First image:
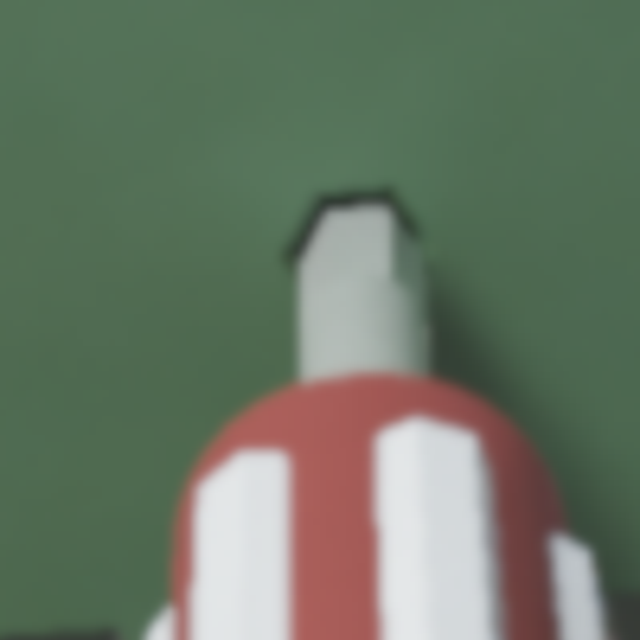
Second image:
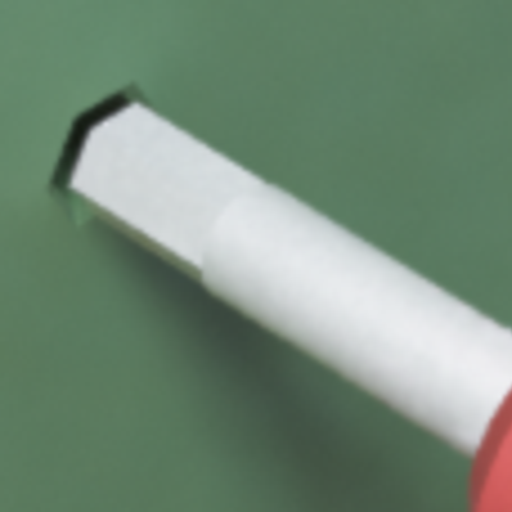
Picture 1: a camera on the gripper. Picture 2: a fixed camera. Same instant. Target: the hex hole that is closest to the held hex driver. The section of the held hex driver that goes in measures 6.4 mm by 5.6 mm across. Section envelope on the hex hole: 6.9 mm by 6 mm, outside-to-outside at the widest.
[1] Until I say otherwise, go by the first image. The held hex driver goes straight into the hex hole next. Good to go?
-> Yes. It's lined up and straight, so guide it straight in.
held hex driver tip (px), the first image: x=362, y=254
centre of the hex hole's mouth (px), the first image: x=358, y=252
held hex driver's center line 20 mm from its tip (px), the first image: x=367, y=415
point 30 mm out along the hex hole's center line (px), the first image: x=363, y=504
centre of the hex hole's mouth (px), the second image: x=104, y=154
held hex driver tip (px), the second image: x=109, y=155
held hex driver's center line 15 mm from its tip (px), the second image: x=314, y=284
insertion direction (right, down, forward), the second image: [-0.70, -0.46, 0.54]
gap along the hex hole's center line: 0.2 mm
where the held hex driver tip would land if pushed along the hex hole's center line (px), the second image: x=107, y=153
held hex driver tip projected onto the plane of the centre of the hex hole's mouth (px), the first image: x=362, y=253
